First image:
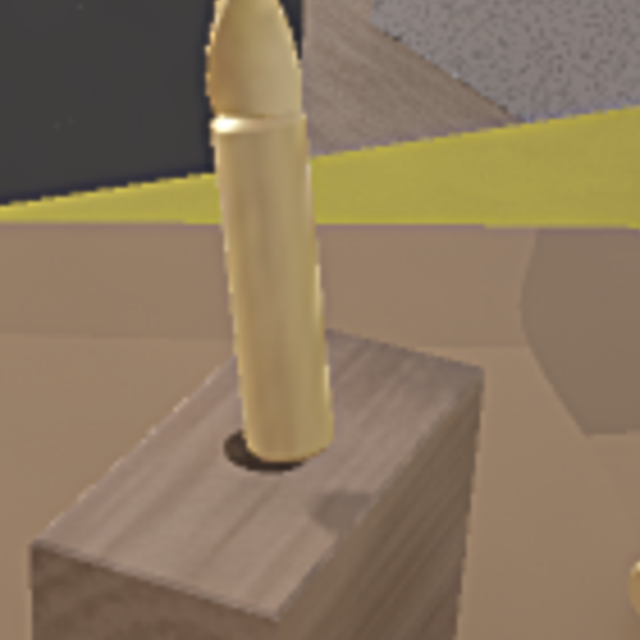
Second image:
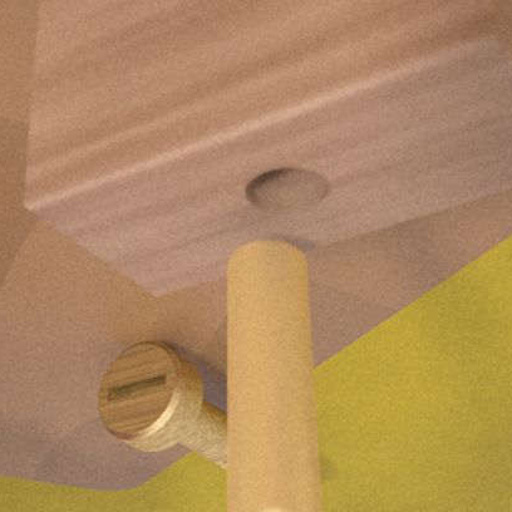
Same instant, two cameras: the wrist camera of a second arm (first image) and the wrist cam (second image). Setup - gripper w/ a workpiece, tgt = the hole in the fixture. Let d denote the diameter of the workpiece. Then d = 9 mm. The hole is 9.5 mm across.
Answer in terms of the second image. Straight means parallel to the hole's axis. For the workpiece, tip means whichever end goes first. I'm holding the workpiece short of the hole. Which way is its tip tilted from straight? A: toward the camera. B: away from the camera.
B

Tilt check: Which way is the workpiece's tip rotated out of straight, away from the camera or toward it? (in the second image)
The tip is rotated 12° away from the camera.

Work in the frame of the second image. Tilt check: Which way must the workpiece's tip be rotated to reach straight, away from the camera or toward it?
The tip must be rotated 12° toward the camera.

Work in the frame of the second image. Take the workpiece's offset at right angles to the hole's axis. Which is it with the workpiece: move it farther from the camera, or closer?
Move it closer to the camera, 7 mm.

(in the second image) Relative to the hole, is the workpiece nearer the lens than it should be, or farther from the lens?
Farther

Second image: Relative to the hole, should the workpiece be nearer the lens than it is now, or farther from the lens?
Nearer

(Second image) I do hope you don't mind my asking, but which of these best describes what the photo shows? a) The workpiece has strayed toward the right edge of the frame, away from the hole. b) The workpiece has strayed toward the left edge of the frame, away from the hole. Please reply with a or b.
b

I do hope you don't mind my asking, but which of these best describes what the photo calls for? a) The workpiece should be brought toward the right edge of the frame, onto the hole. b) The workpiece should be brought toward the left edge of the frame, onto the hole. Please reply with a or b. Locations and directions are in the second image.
a
